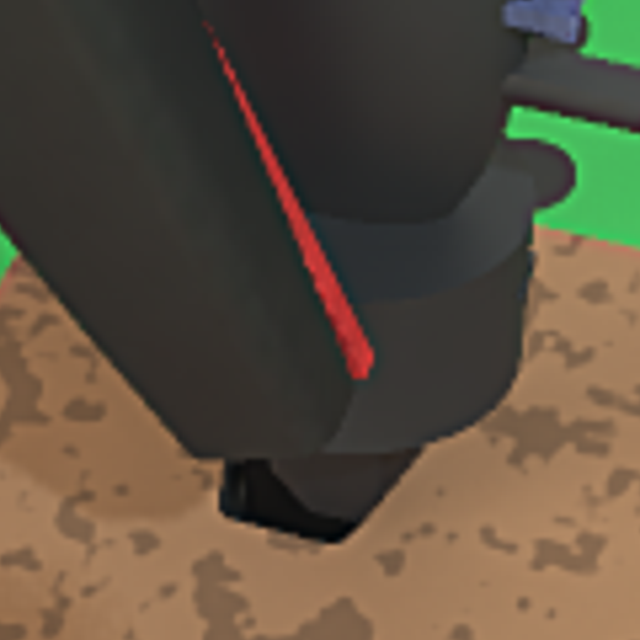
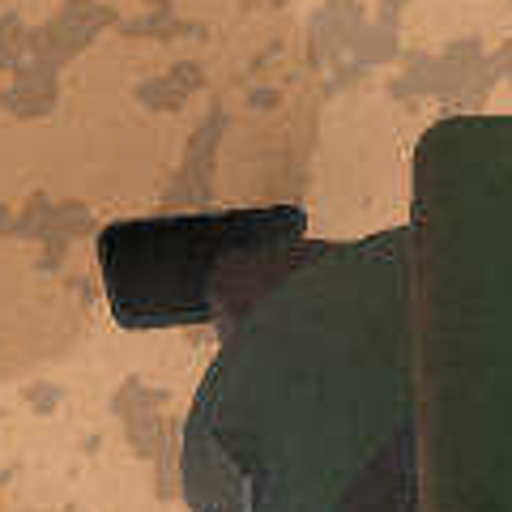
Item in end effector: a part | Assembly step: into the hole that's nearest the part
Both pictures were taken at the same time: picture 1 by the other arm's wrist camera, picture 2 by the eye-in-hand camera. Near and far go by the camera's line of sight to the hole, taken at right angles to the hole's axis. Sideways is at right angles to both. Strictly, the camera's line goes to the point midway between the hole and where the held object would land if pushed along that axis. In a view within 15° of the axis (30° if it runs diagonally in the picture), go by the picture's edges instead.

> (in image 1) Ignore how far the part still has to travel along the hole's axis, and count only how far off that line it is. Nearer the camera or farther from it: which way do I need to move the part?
Farther from it.
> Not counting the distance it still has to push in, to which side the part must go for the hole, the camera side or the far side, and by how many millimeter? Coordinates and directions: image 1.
To the far side, 1.5 mm.
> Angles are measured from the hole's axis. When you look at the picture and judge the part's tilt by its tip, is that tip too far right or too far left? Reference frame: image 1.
The tip is too far left.
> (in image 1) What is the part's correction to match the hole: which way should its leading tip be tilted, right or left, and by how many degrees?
Right, 5 degrees
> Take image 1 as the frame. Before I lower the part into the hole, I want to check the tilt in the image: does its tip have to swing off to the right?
Yes
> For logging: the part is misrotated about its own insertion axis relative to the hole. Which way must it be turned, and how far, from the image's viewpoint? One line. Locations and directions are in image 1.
clockwise 3 degrees
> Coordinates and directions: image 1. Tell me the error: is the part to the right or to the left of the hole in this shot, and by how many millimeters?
To the right, 2.8 millimeters
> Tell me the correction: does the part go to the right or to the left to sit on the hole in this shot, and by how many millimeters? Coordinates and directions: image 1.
To the left, 2.8 millimeters
